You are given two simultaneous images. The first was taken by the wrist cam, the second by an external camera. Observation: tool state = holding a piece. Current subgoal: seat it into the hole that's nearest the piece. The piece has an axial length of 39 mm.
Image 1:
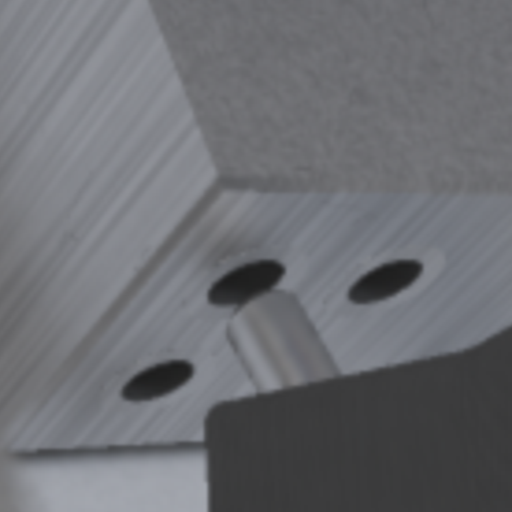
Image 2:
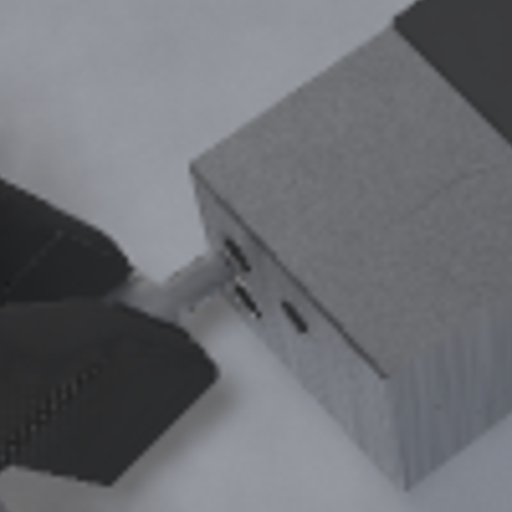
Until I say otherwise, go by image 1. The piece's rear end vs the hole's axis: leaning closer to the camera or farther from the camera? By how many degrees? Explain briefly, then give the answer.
Tip at (256, 308)
10 mm back along its center line: (322, 422)
If it were straight, that would be at (306, 433)
The difference has a component of 3.1 px closer to the camera
At about 5.7 px/mm, that's 3.1 / 5.7 = 0.5 mm
Its rear end leans asin(0.5 / 10) = 3° that way, so its tip points farther from the camera
Final answer: 3 degrees closer
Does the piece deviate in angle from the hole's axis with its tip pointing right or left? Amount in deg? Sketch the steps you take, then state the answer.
Tip at (256, 308)
10 mm back along its center line: (322, 422)
If it were straight, that would be at (306, 433)
The difference has a component of 18.9 px right
At about 15.11 px/mm, that's 18.9 / 15.11 = 1.3 mm
Its rear end leans asin(1.3 / 10) = 7° that way, so its tip points left
Final answer: 7 degrees left
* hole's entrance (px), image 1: (245, 283)
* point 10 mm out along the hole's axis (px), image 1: (295, 408)
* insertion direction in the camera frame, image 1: [-0.30, -0.90, 0.30]
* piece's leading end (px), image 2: (225, 263)
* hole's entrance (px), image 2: (237, 255)
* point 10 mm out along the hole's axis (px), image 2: (176, 298)
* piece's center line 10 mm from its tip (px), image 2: (165, 304)
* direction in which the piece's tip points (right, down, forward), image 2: [0.72, -0.56, 0.41]
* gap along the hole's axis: 2.1 mm
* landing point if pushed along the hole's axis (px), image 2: (237, 255)
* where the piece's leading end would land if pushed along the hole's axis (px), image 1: (246, 282)
